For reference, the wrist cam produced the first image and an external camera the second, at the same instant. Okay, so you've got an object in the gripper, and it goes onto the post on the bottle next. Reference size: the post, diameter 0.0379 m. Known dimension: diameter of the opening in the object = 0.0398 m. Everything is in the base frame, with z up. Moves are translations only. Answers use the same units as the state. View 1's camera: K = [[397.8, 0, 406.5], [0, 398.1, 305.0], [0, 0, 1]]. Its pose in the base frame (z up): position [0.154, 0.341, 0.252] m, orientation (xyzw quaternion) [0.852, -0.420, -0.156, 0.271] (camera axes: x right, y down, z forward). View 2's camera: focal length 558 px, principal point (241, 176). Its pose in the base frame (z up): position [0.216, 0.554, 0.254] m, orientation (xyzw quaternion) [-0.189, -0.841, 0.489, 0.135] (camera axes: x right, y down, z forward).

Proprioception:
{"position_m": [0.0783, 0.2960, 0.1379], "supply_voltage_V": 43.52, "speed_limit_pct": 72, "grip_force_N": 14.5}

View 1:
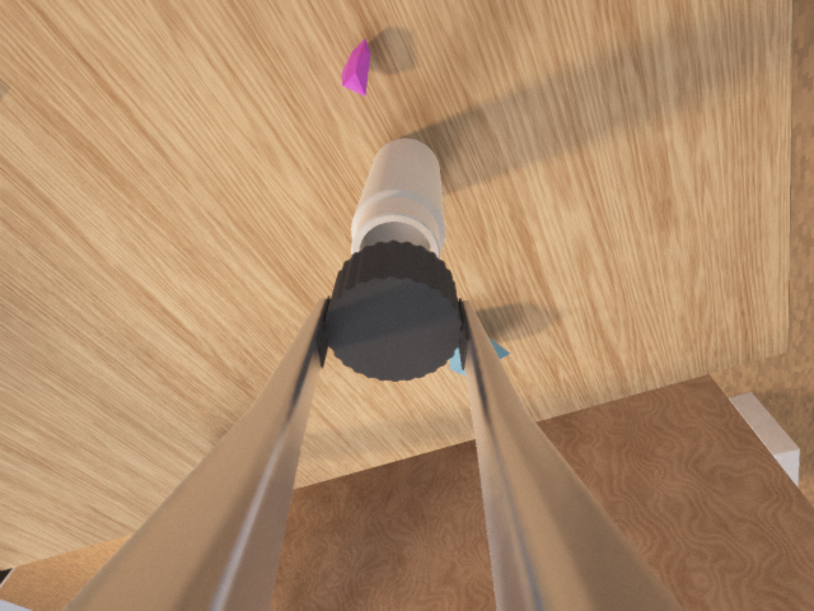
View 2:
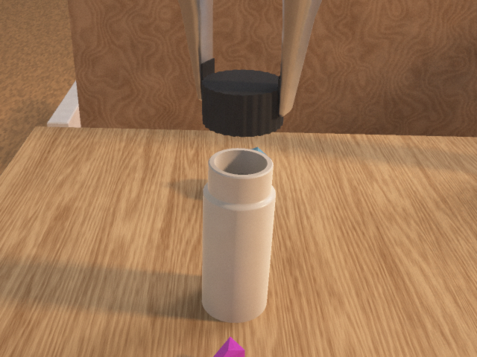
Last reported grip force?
14.5 N
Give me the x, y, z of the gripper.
[0.0783, 0.2960, 0.1379]
